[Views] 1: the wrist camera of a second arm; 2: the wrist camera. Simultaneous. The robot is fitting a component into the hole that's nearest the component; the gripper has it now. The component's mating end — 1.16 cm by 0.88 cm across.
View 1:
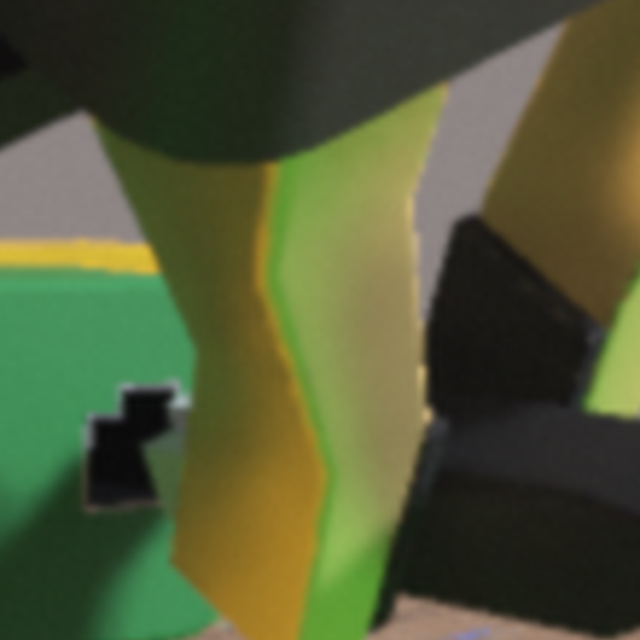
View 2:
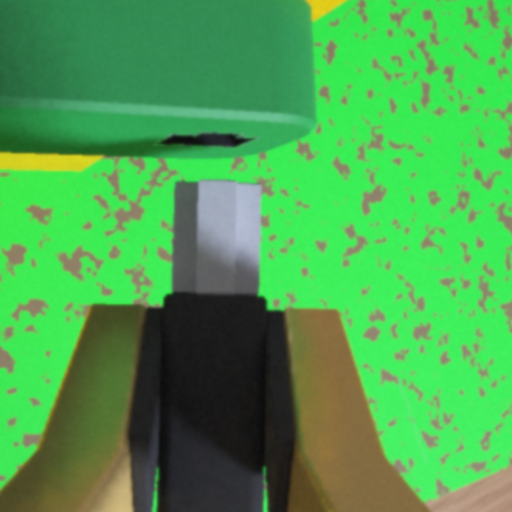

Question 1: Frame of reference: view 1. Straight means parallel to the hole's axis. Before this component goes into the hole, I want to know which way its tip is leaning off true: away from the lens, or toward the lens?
Away from the lens
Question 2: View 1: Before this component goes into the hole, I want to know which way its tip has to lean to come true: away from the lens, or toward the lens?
Toward the lens
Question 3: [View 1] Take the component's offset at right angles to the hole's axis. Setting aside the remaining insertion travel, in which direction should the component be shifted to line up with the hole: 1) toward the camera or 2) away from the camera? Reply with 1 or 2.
1
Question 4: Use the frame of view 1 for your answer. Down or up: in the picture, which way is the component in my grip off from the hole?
up
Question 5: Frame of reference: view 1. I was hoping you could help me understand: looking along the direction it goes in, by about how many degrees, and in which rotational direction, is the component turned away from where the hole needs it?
23° counterclockwise
